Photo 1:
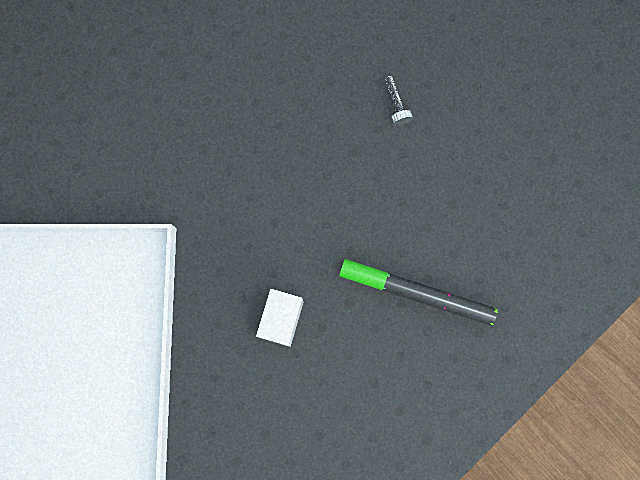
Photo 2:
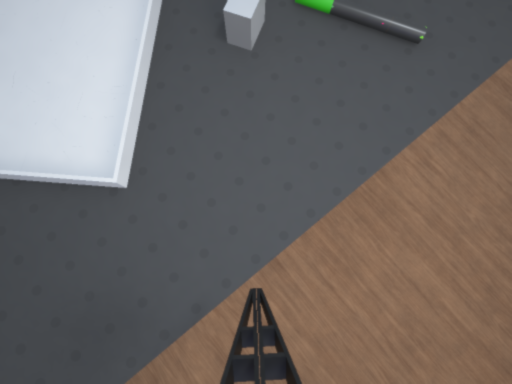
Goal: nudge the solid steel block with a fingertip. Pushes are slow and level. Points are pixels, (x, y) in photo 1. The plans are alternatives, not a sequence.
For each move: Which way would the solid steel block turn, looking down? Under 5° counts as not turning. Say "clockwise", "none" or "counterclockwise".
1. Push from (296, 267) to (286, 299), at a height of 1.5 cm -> none
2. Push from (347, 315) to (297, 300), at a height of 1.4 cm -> counterclockwise
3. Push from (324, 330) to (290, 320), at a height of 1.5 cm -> none
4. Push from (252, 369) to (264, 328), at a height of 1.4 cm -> clockwise
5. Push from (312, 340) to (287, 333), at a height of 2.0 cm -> clockwise
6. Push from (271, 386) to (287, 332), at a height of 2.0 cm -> counterclockwise
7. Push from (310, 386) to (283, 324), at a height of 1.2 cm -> clockwise
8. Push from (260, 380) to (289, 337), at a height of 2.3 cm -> counterclockwise
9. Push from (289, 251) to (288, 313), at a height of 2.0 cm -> clockwise
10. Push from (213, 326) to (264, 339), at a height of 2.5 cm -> counterclockwise
